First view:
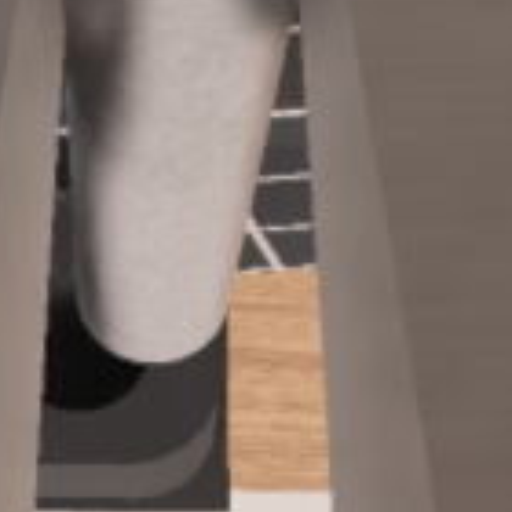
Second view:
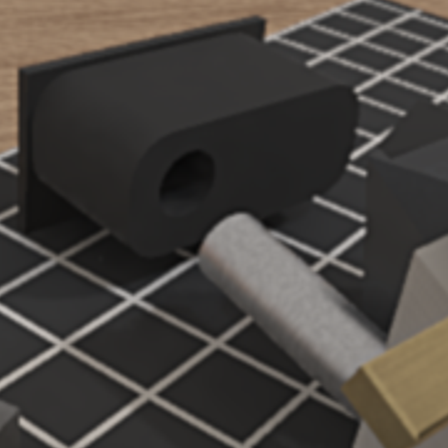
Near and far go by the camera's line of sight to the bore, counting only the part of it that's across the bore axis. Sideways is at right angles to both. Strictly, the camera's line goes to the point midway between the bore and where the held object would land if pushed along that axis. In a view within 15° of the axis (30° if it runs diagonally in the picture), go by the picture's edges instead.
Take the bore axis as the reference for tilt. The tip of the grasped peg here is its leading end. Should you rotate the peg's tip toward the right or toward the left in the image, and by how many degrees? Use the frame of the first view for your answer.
Toward the right, 3°

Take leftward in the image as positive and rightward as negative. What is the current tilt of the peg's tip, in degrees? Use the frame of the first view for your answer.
3°

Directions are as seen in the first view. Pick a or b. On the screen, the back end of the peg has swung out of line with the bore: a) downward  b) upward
b

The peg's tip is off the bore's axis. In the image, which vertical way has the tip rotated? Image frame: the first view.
Down

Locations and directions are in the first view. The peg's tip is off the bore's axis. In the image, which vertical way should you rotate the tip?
Up

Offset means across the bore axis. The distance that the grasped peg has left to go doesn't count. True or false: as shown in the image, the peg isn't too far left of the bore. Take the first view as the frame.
True
